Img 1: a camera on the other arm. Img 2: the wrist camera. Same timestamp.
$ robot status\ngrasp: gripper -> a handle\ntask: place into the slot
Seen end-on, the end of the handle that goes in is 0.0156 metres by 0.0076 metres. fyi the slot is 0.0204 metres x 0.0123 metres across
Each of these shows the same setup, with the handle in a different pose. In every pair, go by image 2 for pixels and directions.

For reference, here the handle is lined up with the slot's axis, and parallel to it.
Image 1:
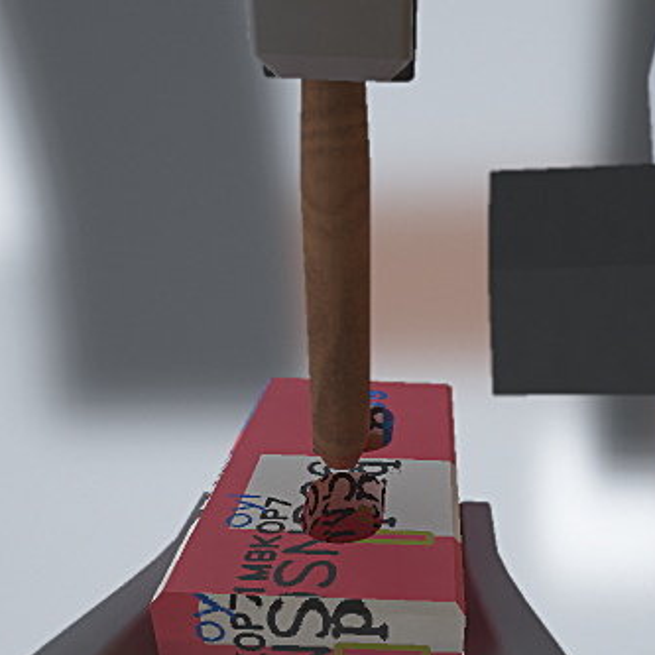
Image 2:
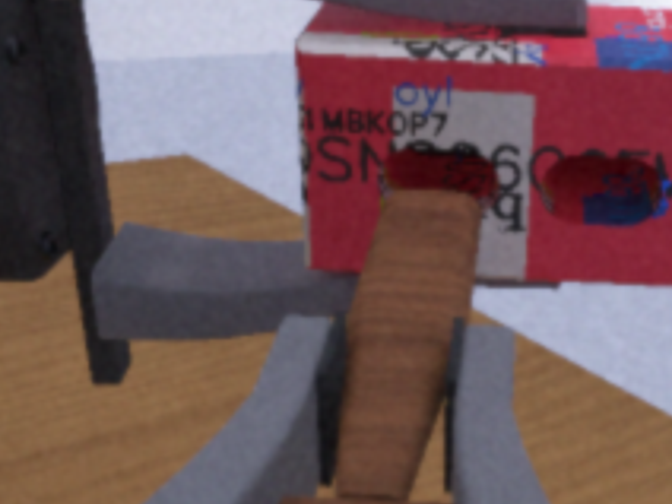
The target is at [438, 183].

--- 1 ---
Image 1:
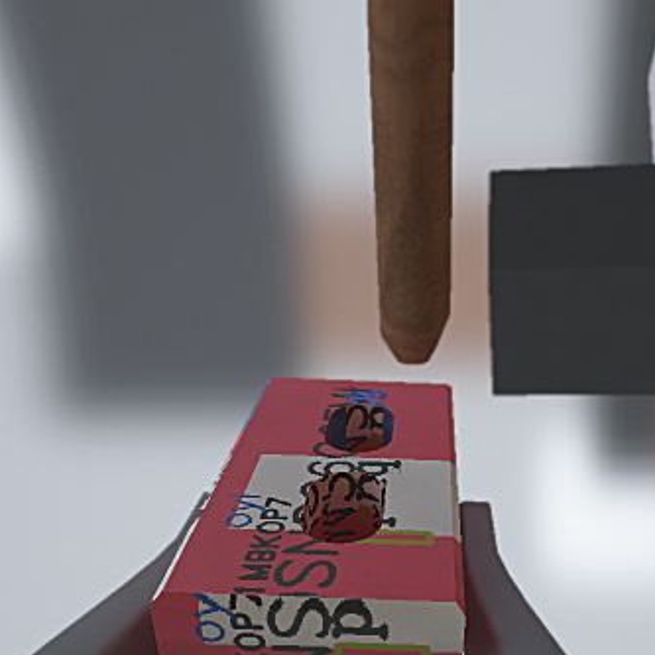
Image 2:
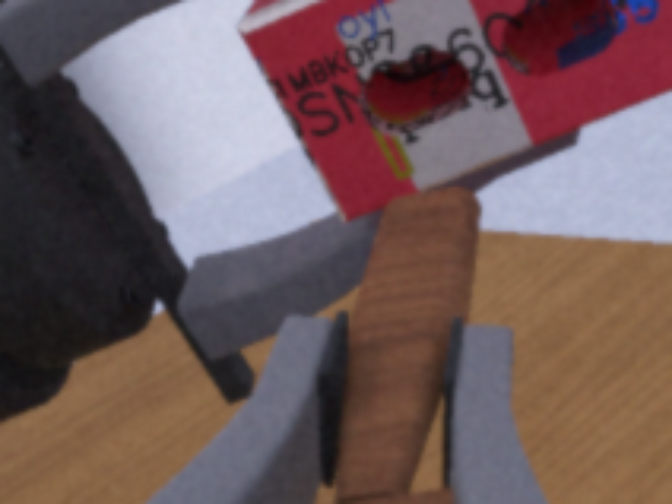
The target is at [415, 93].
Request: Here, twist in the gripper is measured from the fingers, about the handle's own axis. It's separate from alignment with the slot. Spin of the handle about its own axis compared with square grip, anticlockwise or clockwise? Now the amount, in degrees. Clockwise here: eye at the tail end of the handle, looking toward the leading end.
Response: 14° anticlockwise
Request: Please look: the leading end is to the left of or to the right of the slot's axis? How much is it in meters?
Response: 0.0051 m right
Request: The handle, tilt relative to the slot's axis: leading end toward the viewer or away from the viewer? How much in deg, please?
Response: 1° away
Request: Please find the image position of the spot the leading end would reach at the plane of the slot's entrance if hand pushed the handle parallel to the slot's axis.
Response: [439, 145]
